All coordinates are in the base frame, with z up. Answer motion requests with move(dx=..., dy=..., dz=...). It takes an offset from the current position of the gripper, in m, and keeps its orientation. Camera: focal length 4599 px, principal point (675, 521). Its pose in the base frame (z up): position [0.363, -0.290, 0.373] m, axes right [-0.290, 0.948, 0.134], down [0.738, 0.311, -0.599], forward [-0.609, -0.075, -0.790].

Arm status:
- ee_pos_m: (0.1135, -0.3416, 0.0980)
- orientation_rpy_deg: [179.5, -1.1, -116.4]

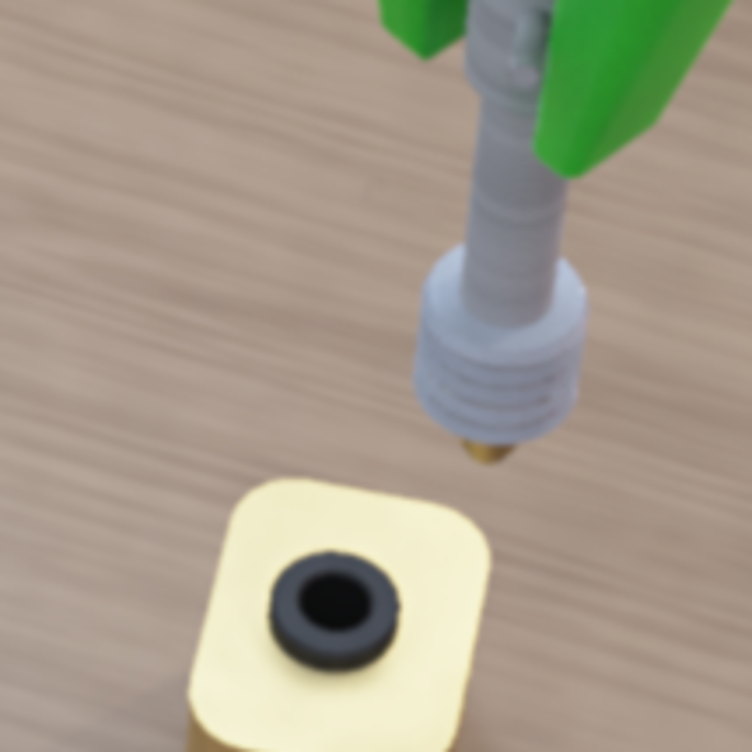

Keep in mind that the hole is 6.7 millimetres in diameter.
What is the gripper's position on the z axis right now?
0.0980 m

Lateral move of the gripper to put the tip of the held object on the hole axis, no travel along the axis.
move(dx=0.0030, dy=-0.0112, dz=0.0000)

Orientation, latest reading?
[179.5, -1.1, -116.4]
